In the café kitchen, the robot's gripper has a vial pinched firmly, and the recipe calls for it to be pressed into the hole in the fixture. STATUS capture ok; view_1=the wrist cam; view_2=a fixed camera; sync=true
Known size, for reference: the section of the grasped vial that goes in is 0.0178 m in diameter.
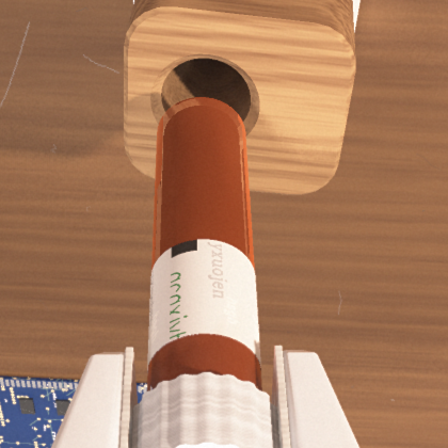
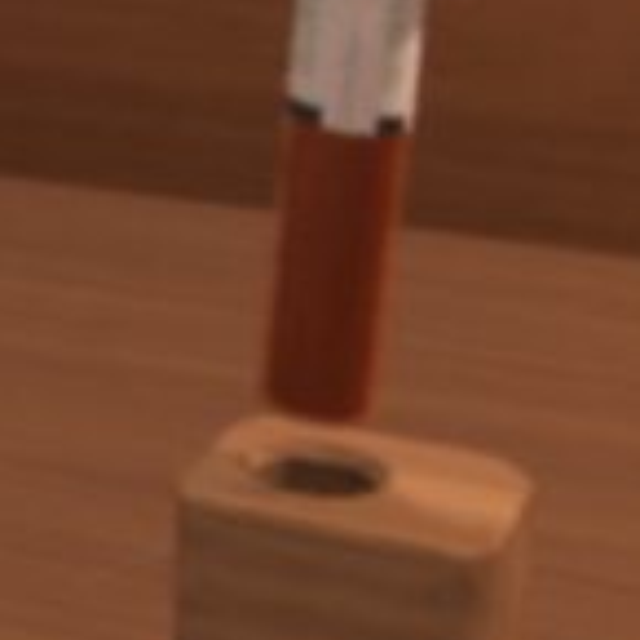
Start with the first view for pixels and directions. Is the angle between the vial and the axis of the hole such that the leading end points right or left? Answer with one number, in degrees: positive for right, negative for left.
-5
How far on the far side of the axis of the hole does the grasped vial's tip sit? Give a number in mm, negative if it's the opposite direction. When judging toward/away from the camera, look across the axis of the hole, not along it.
0.9
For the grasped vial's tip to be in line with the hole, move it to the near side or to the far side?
near side
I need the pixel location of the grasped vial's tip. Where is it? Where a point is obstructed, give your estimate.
x=201, y=133
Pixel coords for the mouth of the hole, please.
x=205, y=104
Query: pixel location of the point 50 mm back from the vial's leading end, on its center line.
x=203, y=302
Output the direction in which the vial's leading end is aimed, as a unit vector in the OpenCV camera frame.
[-0.05, -0.73, 0.68]
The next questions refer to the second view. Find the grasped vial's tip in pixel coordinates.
x=314, y=408
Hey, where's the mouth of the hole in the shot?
x=314, y=468
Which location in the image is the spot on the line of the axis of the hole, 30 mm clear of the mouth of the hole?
x=320, y=269
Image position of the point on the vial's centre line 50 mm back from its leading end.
x=351, y=79
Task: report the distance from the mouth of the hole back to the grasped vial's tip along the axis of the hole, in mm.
9.3 mm
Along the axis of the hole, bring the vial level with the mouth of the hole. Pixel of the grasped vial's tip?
x=312, y=470
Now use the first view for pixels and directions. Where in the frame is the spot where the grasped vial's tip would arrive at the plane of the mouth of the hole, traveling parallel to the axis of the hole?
x=204, y=108
